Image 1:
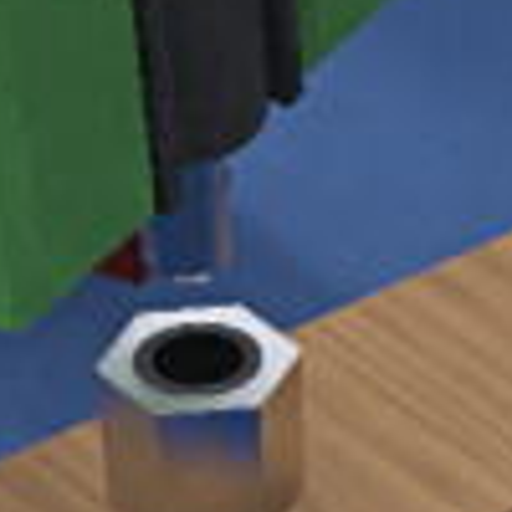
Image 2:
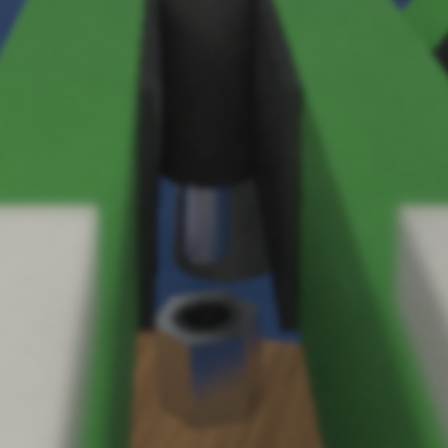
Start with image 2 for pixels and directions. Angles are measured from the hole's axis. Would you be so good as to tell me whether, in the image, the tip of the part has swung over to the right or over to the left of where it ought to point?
It has swung 4.0° over to the left.
